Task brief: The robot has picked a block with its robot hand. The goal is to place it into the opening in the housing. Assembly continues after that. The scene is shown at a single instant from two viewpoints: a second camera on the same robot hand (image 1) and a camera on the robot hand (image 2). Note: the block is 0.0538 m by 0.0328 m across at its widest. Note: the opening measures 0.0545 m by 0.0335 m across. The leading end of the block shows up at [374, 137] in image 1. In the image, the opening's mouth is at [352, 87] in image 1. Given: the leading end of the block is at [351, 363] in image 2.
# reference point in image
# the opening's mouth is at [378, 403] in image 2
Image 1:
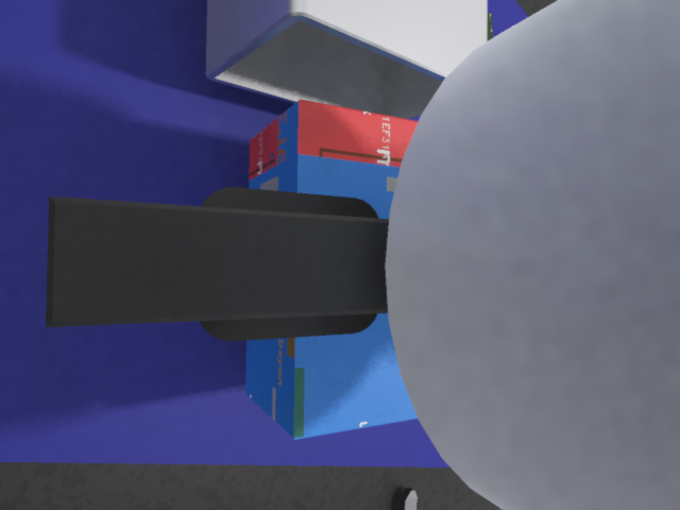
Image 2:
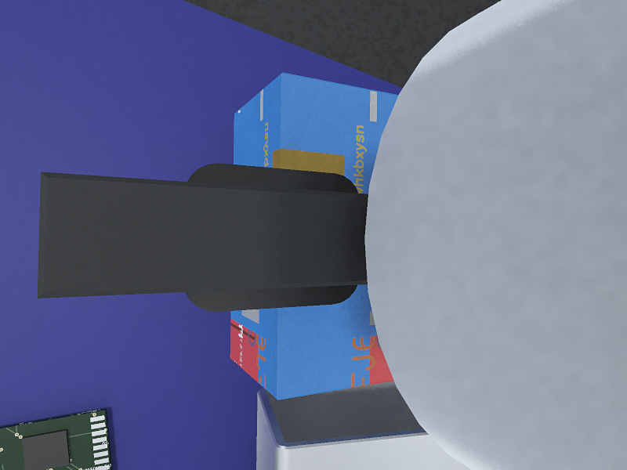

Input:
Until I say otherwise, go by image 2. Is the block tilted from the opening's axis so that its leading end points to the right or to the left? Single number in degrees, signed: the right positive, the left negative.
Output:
0

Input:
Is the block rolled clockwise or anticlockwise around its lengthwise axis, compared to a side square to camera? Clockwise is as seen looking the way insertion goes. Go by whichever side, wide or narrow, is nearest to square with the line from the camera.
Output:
Anticlockwise

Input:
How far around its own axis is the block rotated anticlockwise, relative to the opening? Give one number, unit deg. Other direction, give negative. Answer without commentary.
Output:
13

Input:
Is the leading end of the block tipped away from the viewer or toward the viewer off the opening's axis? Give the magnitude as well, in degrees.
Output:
0 deg

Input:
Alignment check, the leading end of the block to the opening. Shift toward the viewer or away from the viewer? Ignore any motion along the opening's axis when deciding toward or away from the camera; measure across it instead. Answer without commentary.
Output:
Away
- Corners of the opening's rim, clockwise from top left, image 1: [214, 78], [298, 20], [478, 96], [382, 126]
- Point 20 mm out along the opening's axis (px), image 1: [351, 171]
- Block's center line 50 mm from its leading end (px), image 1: [372, 339]
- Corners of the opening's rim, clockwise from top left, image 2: [265, 389], [440, 376], [512, 419], [285, 442]
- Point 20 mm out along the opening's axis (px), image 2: [379, 325]
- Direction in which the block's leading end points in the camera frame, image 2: [-0.01, 1.00, -0.02]
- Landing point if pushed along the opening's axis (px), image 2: [351, 405]
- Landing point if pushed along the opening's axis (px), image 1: [375, 95]
